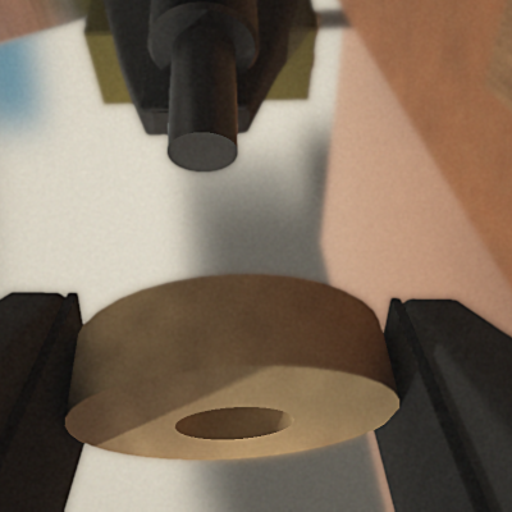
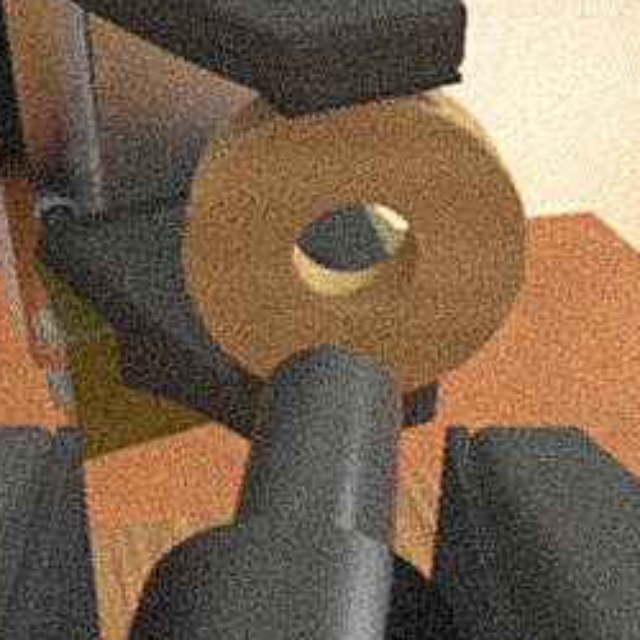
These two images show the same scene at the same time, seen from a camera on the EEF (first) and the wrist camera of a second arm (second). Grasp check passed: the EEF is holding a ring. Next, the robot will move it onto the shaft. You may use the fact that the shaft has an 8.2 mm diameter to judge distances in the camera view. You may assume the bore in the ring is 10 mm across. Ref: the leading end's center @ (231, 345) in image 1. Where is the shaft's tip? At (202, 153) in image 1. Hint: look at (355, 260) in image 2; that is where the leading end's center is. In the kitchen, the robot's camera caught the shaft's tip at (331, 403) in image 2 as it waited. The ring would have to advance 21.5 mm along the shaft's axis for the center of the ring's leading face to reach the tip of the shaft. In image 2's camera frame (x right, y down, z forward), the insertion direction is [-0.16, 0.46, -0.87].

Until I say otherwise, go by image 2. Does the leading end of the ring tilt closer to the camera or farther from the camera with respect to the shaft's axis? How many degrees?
2° closer
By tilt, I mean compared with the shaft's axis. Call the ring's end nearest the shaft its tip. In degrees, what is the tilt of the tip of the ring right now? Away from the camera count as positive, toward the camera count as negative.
-2°
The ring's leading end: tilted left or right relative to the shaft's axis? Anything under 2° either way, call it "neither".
right
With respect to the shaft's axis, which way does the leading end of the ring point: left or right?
right
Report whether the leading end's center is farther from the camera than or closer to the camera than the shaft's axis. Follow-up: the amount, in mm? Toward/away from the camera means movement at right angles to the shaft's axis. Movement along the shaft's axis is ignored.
2.8 mm farther
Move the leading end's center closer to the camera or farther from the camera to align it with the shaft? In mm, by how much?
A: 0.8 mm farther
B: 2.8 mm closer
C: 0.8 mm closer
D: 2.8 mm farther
B
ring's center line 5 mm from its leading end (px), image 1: (233, 401)
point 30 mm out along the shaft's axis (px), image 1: (199, 449)
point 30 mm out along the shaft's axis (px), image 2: (364, 181)
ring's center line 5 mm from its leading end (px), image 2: (350, 231)
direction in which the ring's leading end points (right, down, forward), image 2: [-0.01, 0.44, -0.90]
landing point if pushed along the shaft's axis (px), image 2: (329, 441)
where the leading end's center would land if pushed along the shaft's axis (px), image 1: (227, 152)
